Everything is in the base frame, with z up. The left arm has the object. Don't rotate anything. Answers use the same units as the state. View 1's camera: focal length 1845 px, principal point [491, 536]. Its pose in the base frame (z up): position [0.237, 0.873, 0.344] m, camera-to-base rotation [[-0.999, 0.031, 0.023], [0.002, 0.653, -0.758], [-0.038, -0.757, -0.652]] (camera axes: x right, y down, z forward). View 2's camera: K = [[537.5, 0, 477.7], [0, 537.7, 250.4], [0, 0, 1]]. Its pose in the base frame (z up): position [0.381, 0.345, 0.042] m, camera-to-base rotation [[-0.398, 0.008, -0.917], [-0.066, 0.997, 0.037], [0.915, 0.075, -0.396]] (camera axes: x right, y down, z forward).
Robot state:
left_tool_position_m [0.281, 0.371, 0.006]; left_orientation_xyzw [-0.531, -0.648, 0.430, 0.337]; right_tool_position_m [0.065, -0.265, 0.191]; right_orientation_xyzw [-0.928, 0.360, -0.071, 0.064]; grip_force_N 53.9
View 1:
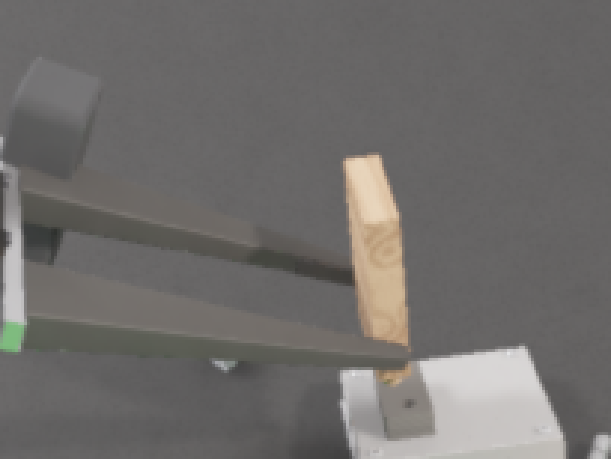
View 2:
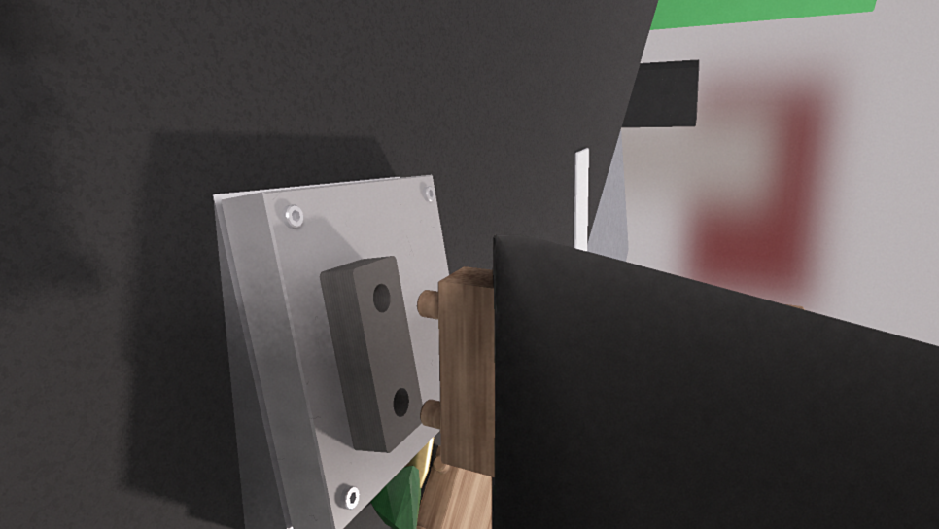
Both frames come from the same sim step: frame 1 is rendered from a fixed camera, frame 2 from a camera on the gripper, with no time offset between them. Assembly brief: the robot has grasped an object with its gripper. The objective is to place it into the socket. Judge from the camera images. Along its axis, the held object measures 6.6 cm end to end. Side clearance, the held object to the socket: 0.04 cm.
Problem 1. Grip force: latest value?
53.9 N
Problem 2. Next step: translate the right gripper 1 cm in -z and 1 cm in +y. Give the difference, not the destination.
[0.000, 0.010, -0.010]
